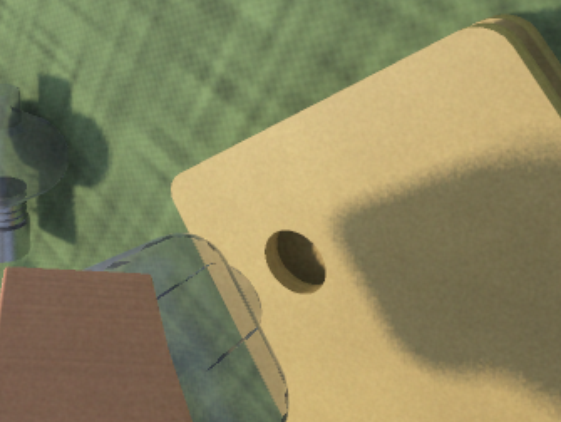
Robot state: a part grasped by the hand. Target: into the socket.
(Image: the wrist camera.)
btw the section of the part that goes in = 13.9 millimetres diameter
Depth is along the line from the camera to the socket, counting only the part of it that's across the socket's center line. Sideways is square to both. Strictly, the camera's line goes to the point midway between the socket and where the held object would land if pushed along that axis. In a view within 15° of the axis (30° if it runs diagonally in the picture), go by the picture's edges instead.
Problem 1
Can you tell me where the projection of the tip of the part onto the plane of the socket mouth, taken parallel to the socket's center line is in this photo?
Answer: (306, 241)

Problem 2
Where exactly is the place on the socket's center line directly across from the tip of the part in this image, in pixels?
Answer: (216, 320)

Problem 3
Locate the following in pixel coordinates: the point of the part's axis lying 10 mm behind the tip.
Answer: (196, 322)

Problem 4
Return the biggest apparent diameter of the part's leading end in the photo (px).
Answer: 79 px

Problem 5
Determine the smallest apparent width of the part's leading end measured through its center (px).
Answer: 51 px

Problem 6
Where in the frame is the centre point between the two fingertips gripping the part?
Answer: (70, 376)

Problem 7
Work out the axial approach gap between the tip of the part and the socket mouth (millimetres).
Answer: 28 mm

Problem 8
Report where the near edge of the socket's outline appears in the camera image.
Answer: (315, 246)

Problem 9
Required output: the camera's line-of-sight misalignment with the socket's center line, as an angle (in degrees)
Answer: 39°

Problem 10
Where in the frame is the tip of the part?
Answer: (229, 298)

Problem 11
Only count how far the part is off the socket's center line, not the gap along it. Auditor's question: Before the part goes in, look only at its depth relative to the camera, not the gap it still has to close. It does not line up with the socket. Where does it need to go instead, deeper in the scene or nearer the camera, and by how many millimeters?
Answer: Deeper in the scene, 6 mm

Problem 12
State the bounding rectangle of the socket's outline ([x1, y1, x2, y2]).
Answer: [264, 230, 325, 294]

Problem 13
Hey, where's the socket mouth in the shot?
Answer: (294, 262)

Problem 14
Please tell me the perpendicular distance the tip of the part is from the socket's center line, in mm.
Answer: 6 mm
